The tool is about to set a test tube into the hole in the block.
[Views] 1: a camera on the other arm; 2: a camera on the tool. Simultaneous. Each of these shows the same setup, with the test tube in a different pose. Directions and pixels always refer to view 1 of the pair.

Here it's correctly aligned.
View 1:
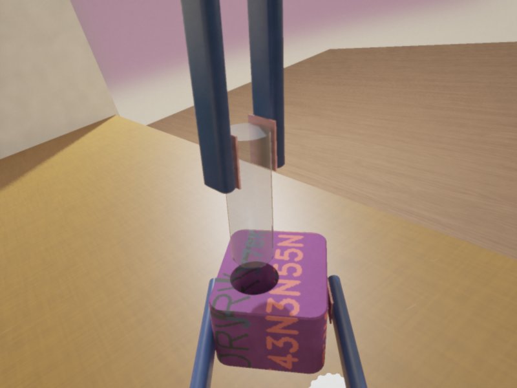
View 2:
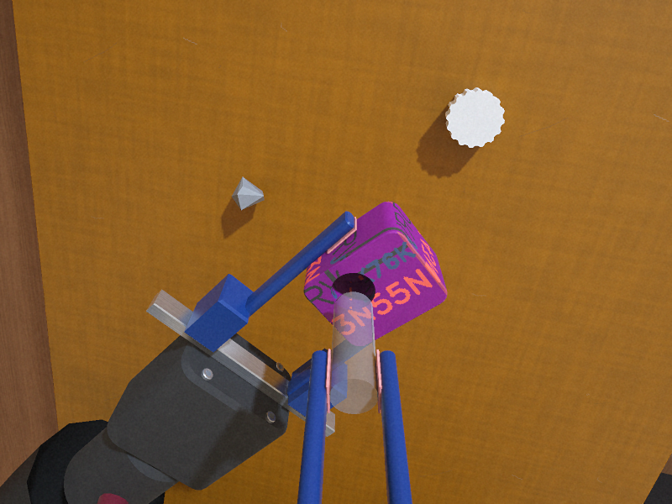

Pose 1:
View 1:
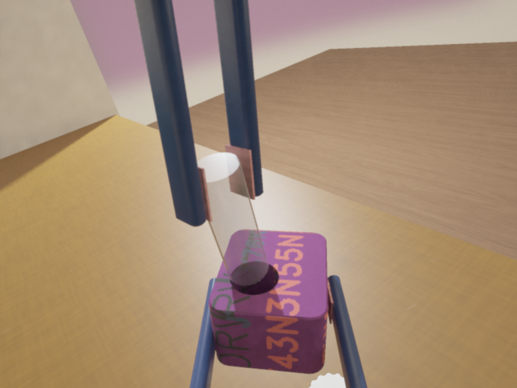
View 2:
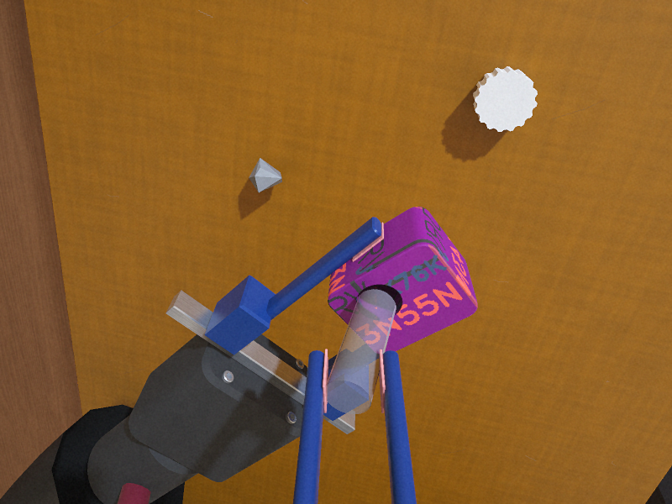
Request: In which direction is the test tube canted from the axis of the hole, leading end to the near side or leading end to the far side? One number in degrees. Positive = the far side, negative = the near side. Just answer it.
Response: 8

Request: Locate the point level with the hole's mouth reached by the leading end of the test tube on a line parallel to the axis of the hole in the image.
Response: (249, 276)
